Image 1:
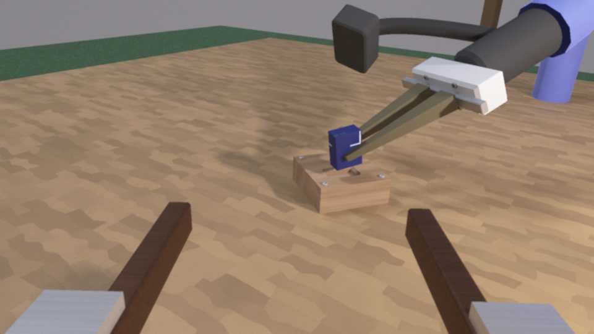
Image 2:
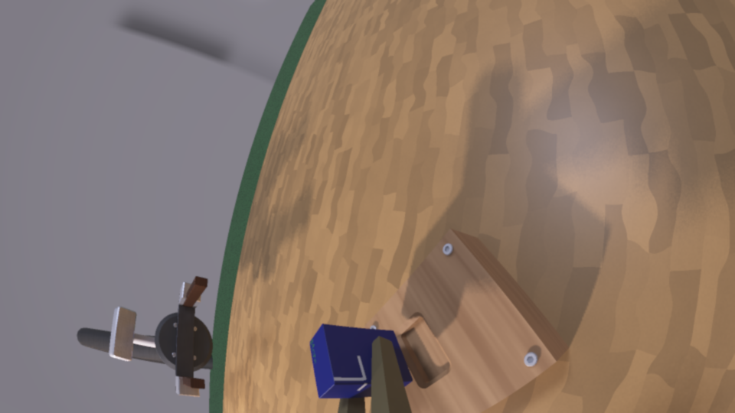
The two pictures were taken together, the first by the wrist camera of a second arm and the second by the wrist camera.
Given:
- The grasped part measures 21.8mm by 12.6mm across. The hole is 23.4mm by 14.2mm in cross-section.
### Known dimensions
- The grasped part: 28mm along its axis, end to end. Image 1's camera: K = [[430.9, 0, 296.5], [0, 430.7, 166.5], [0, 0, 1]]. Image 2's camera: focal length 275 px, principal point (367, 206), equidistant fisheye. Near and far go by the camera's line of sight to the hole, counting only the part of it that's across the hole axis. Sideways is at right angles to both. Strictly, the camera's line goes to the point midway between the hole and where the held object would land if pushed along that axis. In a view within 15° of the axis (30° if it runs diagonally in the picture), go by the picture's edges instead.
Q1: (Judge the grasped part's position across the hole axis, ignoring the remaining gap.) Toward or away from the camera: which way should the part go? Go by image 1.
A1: Away from the camera

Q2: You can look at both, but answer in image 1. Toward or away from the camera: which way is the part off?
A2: Toward the camera

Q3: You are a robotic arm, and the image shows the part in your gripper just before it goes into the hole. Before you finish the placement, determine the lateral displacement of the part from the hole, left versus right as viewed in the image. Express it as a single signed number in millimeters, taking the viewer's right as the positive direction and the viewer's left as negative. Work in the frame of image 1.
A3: +3.1 mm

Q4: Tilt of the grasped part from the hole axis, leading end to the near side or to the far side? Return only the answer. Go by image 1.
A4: far side

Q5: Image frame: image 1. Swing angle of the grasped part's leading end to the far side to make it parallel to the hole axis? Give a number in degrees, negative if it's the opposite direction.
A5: -7

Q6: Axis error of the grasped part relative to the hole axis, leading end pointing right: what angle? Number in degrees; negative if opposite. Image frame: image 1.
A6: +6

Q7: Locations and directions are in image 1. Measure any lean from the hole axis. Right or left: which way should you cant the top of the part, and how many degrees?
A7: Right, 6 degrees

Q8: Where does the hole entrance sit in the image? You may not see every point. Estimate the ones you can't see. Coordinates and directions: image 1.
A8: (341, 171)

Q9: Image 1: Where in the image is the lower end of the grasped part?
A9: (346, 163)

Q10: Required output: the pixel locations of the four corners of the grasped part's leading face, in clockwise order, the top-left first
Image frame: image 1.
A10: (329, 163), (354, 156), (362, 163), (336, 171)

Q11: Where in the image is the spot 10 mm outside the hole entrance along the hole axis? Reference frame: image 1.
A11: (342, 160)

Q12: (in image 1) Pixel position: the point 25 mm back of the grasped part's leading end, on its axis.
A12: (344, 134)

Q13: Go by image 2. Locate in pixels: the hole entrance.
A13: (420, 350)

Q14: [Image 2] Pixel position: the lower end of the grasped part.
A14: (393, 362)

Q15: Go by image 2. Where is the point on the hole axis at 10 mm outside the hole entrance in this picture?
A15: (401, 353)

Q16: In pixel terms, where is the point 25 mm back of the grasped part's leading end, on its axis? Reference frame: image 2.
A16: (329, 361)

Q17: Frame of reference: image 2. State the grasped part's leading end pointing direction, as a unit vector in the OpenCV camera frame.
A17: [0.85, 0.29, 0.44]

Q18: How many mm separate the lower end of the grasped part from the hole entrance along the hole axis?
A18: 9.5 mm

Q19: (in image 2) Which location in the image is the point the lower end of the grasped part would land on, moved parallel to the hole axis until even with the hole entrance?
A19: (411, 359)

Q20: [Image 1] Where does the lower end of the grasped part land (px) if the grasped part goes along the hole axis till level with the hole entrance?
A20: (345, 174)

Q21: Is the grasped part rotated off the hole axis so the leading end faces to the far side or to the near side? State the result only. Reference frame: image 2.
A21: near side

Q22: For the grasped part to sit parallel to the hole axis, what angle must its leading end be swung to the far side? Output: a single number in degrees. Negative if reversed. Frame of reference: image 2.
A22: +6

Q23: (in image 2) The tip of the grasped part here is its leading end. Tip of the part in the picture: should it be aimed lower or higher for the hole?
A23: higher

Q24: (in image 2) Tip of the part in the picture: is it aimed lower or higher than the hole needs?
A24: lower
